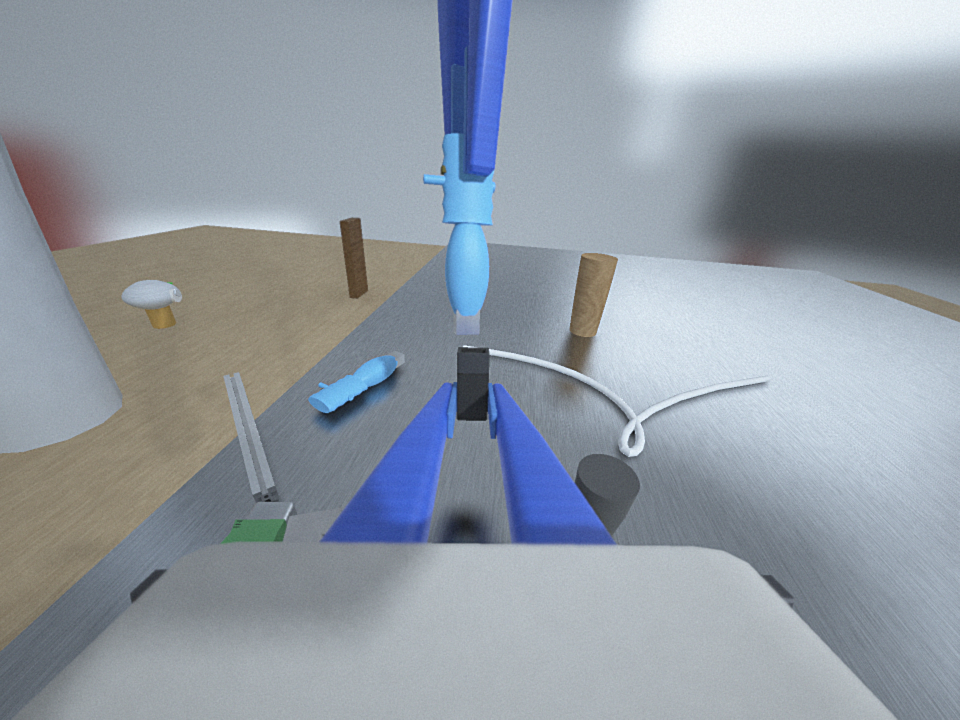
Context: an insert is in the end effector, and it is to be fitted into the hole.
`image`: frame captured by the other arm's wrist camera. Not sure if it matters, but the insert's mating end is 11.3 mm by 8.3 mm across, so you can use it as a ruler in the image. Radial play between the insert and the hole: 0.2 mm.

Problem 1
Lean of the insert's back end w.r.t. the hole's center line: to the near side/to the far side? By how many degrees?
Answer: 0 deg
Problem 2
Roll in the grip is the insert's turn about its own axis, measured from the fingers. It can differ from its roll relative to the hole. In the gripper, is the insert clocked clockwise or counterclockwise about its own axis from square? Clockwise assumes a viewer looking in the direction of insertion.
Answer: clockwise
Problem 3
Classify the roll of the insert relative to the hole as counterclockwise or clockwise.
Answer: counterclockwise
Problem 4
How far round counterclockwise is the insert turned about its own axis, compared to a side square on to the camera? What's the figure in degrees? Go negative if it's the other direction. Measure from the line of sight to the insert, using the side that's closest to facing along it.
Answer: 13
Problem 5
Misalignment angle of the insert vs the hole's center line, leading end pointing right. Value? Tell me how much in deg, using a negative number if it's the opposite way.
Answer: 0
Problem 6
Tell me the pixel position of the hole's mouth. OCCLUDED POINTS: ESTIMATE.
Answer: (473, 350)
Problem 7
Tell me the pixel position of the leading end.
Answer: (466, 333)
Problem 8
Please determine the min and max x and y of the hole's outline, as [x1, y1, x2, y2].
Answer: [461, 348, 485, 352]
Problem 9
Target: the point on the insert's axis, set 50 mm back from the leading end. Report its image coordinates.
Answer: (467, 224)
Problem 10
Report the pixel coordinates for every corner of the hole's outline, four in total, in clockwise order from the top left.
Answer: (462, 348), (484, 348), (485, 352), (461, 352)
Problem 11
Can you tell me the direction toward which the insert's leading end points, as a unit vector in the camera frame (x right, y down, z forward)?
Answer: [-0.03, 0.96, 0.26]
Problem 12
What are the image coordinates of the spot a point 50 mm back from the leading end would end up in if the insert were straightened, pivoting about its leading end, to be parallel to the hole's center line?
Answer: (467, 224)
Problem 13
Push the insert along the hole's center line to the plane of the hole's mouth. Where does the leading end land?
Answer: (465, 351)
